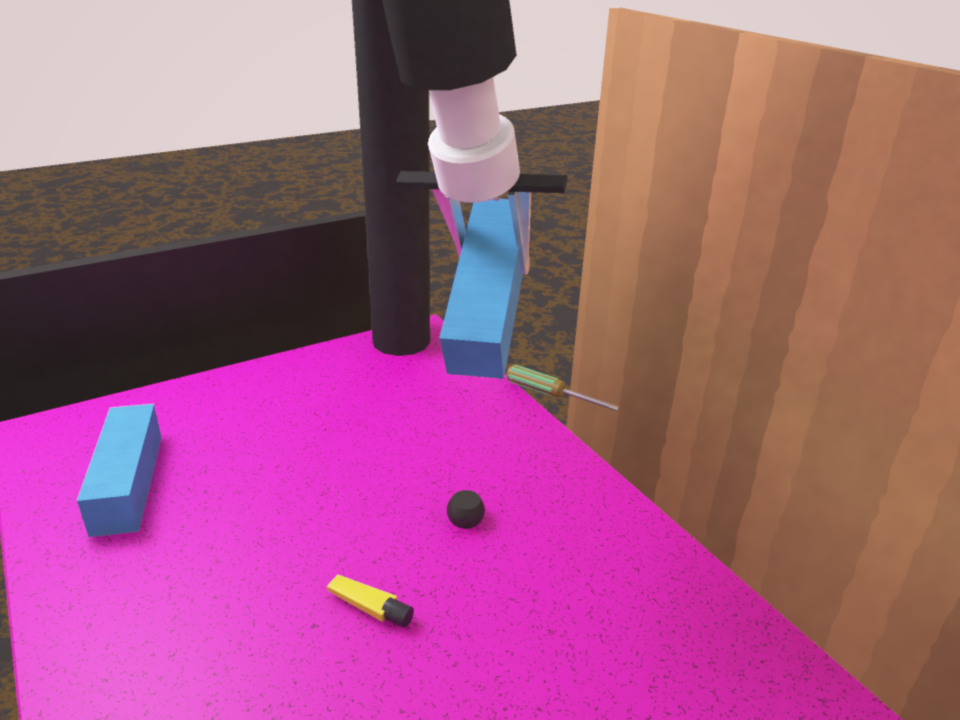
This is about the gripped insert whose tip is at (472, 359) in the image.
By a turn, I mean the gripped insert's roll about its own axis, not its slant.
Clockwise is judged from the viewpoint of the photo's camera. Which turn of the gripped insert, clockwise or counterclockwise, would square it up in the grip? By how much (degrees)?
counterclockwise, 5.0°
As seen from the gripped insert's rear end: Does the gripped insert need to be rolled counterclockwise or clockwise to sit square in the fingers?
clockwise
